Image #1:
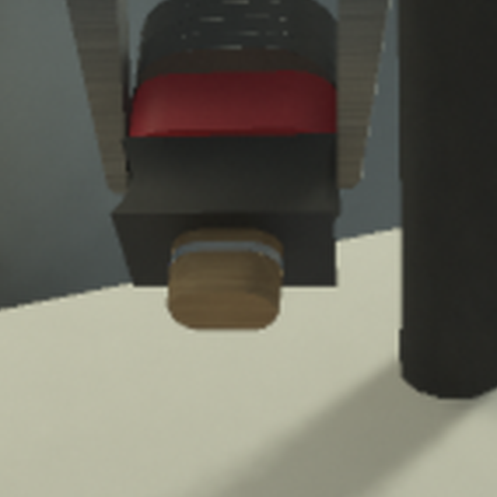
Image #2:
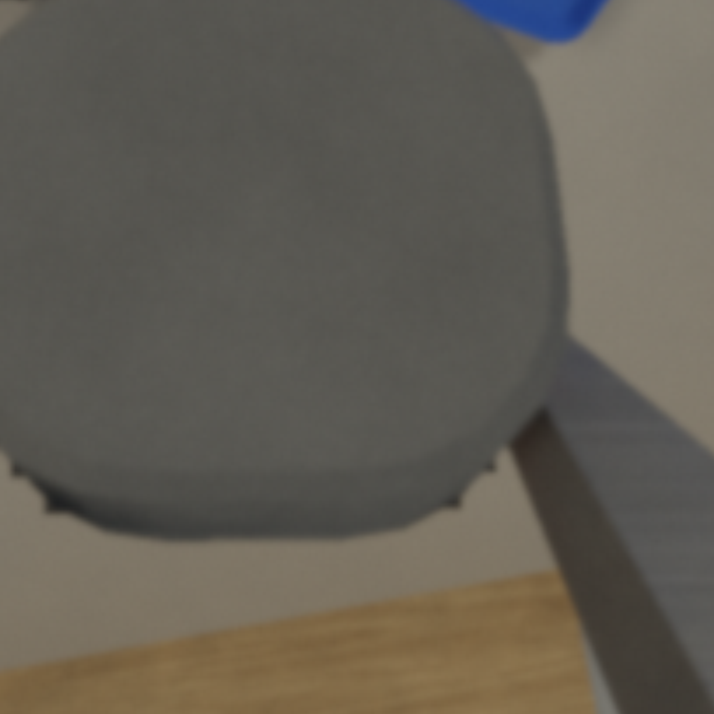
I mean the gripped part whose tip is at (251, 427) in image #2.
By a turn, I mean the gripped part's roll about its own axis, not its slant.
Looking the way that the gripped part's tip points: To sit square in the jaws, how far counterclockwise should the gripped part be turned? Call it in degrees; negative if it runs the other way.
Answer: -1

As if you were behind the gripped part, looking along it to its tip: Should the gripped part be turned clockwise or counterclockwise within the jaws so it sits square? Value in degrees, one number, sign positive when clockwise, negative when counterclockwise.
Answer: 1

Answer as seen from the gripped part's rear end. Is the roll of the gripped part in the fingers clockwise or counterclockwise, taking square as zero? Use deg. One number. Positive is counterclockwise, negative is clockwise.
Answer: 1

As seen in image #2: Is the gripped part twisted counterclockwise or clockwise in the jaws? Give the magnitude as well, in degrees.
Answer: 1° counterclockwise

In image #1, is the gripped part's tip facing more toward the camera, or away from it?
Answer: Toward
